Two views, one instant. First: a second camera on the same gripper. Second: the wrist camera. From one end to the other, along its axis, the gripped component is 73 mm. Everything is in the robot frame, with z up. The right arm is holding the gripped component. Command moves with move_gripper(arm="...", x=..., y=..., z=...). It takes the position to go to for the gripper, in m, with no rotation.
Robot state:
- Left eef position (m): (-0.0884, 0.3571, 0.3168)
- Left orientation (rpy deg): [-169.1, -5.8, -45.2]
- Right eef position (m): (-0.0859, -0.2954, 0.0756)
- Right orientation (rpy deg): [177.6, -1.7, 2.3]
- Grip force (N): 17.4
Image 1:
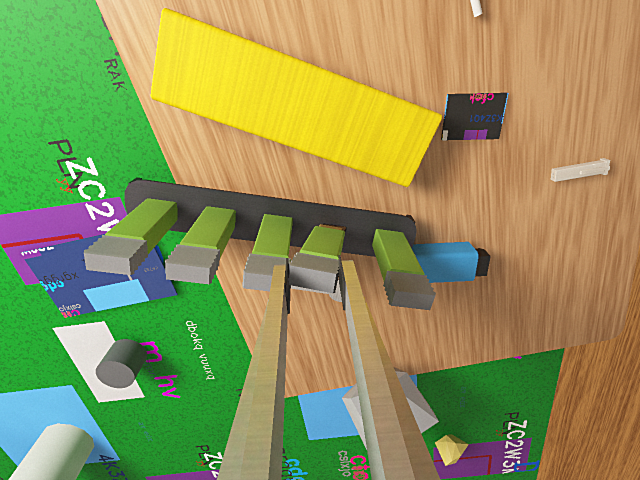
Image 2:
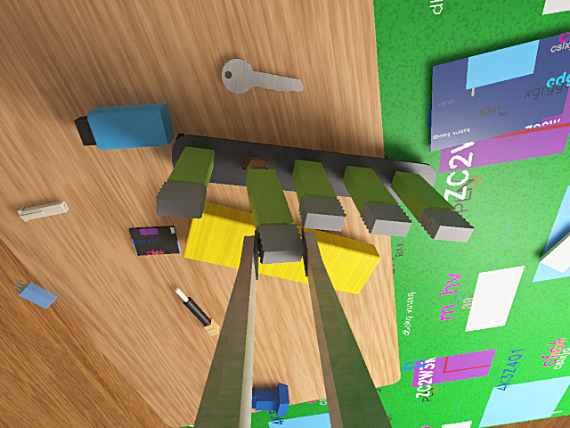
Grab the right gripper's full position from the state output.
(-0.0859, -0.2954, 0.0756)

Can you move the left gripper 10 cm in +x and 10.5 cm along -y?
move_gripper(arm="left", x=0.0116, y=0.2521, z=0.3168)

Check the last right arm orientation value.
[177.6, -1.7, 2.3]
